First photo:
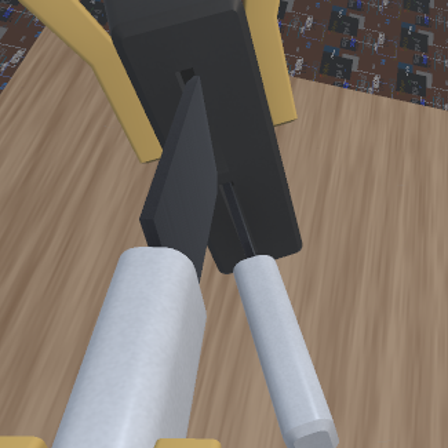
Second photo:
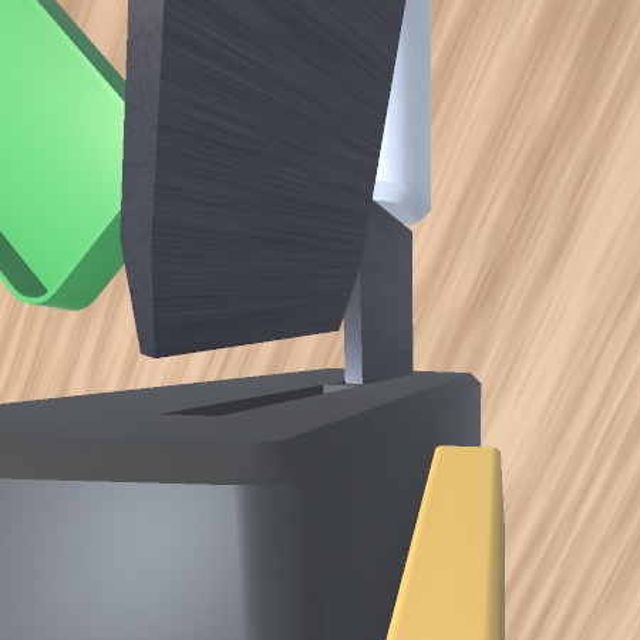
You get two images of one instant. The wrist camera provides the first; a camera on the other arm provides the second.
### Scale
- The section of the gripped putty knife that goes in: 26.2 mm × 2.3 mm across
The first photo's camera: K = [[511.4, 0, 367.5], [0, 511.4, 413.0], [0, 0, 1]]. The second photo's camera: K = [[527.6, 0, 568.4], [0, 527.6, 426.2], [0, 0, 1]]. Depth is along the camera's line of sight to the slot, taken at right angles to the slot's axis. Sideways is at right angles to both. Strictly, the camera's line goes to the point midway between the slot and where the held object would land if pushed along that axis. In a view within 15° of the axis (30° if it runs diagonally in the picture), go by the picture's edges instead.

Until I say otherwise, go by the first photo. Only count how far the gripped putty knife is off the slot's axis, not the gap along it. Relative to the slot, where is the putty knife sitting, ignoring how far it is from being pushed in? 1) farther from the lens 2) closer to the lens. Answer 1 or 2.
2
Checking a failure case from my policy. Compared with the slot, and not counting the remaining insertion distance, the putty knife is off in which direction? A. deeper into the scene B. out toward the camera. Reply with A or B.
B
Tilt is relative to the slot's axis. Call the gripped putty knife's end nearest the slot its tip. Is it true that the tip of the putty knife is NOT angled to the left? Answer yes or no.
yes
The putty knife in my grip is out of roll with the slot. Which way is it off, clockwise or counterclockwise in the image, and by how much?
Clockwise, by 9°.
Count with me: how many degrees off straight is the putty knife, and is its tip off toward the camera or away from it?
9 degrees, away from the camera.
